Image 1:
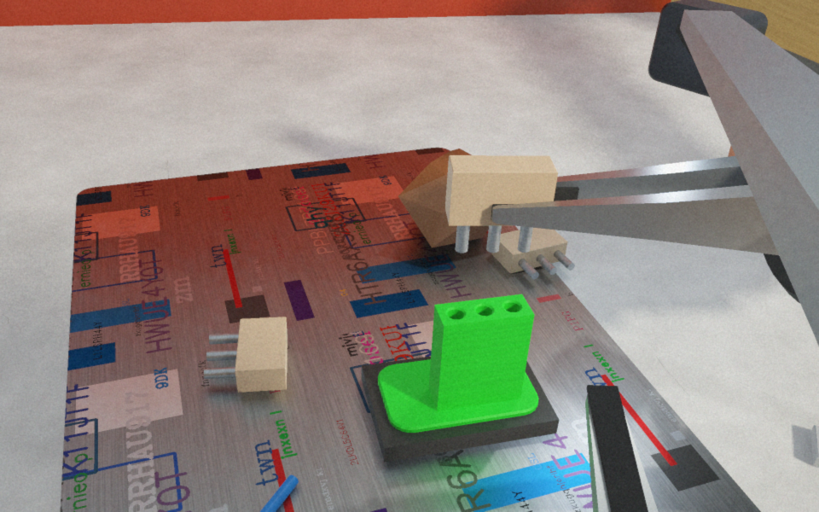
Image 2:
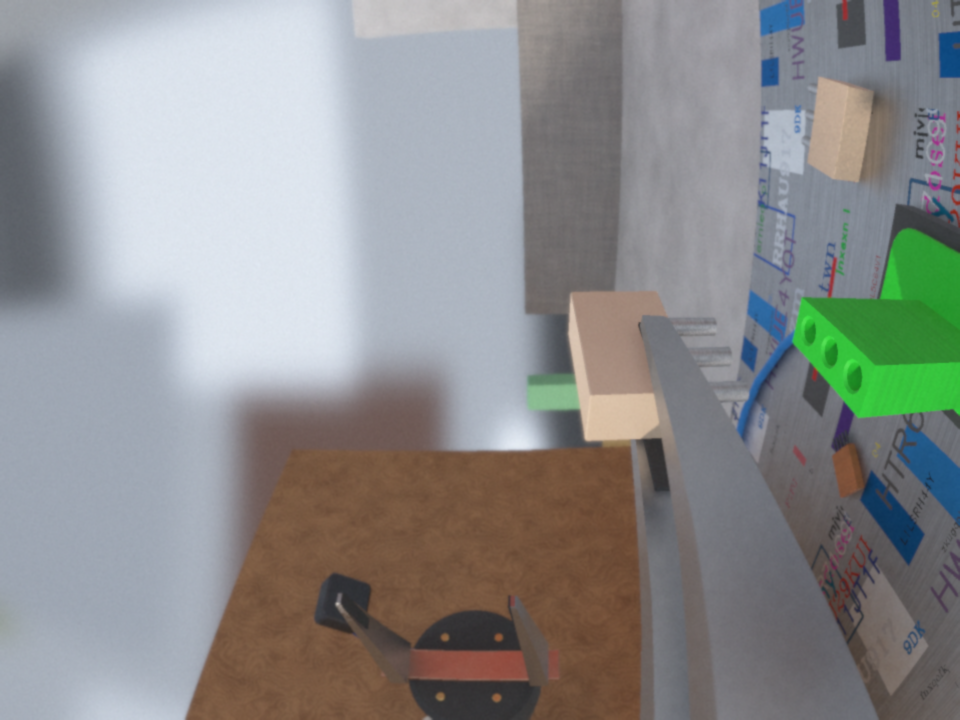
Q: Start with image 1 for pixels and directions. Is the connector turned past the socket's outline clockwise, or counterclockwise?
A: clockwise

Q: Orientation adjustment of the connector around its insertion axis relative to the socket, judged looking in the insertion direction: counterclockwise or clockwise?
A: counterclockwise
